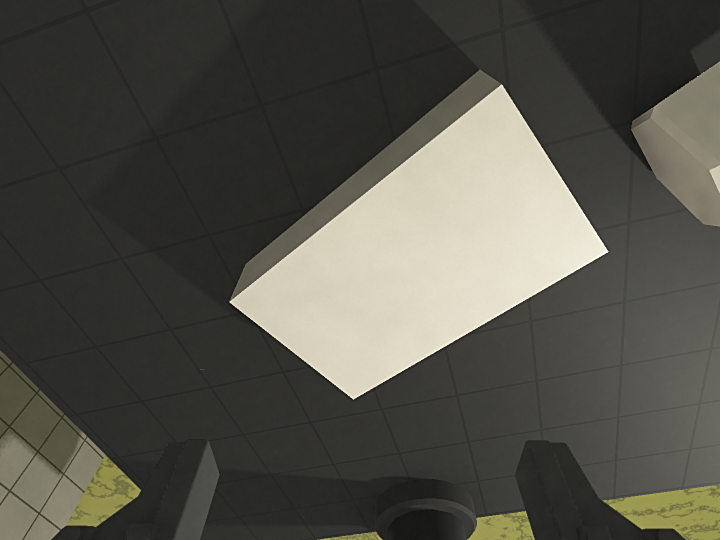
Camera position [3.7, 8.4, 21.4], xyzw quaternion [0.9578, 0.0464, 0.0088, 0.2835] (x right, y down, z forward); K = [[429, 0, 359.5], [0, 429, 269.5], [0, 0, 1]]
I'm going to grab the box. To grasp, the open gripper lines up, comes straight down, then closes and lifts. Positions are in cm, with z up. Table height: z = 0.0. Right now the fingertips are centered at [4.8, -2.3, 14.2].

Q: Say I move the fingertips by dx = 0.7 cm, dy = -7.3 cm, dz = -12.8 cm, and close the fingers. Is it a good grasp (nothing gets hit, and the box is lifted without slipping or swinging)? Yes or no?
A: No
